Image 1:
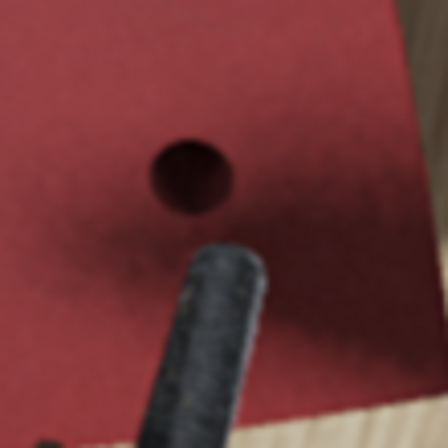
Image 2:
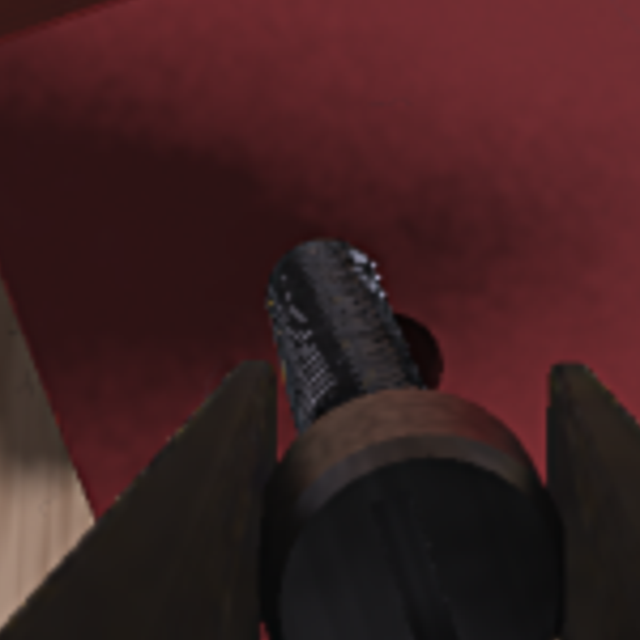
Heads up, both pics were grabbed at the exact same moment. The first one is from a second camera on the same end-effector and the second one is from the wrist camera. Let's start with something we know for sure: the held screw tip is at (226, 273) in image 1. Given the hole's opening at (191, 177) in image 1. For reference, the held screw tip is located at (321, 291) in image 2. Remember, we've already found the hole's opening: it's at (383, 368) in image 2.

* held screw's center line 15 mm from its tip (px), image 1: (202, 366)
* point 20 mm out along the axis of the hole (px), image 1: (172, 280)
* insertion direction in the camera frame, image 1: [0.13, -0.40, 0.91]
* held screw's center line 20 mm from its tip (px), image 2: (358, 404)
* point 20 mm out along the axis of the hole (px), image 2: (403, 510)
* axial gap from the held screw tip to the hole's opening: 0.0046 m
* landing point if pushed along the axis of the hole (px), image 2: (319, 265)
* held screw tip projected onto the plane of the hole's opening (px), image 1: (228, 251)
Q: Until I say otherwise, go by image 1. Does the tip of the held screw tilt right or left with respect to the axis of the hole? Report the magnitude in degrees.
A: 5° right
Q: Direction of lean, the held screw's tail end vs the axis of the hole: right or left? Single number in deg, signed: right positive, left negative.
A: -5
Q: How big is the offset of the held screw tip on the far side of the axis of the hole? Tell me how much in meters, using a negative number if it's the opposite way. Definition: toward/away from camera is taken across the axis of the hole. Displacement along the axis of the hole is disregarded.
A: +0.0079
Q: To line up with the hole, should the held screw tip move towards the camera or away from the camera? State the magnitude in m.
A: 0.0079 m towards
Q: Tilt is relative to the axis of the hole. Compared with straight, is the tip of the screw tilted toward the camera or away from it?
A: The tip is tilted 4° toward the camera.
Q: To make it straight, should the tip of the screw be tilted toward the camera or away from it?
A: The tip should be tilted 4° away from the camera.
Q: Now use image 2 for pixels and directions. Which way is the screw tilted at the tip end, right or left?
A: Left
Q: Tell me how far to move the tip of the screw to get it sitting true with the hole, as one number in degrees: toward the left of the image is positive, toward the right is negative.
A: -5°
